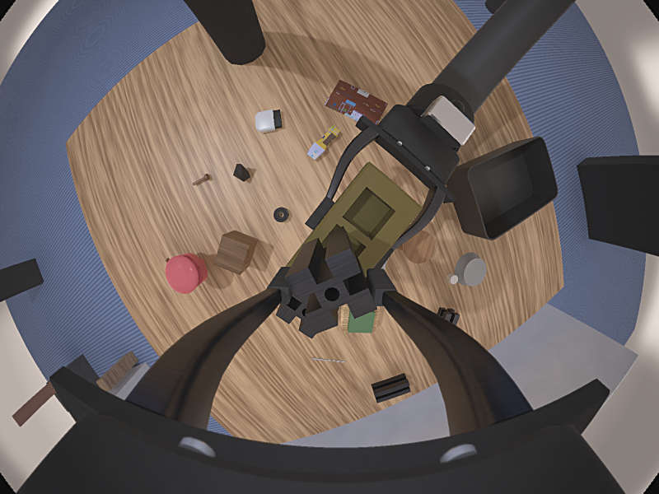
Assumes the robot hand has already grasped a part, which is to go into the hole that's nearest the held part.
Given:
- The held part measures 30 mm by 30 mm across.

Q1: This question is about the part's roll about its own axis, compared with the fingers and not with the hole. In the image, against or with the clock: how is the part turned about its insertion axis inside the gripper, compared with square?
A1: against the clock
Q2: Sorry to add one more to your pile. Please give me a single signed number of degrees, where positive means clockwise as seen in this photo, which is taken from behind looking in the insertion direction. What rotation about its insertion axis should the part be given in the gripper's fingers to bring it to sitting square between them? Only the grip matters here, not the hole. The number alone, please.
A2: 26
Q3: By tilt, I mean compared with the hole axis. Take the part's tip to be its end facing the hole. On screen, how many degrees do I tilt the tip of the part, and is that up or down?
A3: 2°, up
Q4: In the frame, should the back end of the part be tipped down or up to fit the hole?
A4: down
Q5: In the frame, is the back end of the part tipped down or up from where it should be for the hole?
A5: up
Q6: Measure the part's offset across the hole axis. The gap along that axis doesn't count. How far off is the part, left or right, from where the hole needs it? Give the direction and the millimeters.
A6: 5.9 mm left
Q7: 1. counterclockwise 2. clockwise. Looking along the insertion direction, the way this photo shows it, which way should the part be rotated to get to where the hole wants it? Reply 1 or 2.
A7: 1
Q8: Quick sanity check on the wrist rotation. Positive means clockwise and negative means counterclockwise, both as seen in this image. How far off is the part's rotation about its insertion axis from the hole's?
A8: 27°
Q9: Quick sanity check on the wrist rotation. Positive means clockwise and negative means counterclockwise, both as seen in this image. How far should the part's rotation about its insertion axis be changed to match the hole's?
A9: -27°
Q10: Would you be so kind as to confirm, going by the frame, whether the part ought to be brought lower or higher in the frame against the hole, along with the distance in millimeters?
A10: Lower, 3.9 mm
